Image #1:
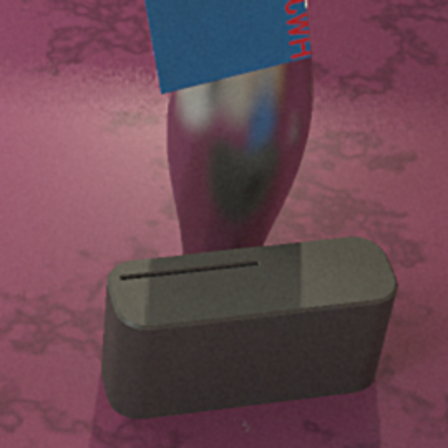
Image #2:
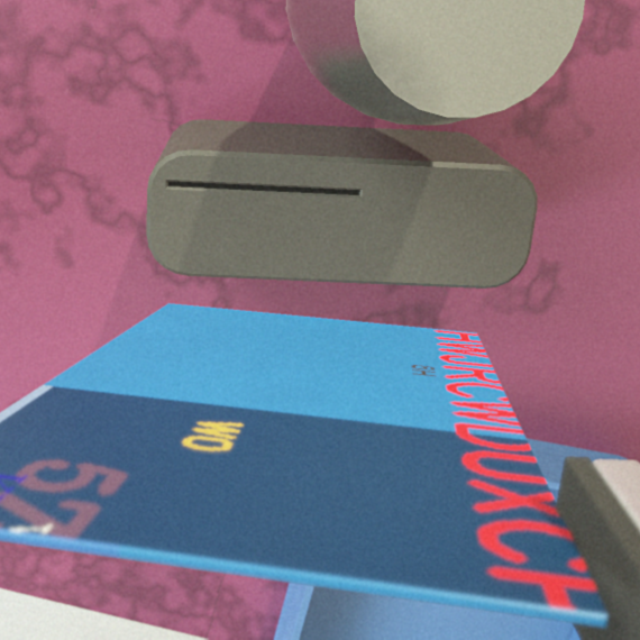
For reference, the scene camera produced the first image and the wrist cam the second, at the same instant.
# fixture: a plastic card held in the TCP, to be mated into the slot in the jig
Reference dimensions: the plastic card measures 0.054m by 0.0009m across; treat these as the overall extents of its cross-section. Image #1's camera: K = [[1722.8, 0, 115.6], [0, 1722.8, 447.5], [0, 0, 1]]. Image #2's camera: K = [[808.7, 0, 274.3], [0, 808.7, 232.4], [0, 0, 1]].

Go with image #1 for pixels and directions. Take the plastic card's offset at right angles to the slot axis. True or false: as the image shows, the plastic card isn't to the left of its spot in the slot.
True
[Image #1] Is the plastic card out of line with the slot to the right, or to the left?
right
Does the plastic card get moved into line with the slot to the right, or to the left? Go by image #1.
left
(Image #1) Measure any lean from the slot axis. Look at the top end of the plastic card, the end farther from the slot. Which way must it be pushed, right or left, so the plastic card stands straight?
Right
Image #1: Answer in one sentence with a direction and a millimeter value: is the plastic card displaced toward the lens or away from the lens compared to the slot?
It is displaced 3.1 mm away from the lens.
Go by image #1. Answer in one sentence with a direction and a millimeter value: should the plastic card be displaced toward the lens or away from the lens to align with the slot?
It should be displaced 3.1 mm toward the lens.
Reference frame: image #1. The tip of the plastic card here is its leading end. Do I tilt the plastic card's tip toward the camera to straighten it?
No.
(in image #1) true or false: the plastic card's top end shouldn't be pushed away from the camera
true
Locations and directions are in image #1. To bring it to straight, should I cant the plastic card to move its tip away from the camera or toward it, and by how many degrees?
Tip away from the camera, 8°
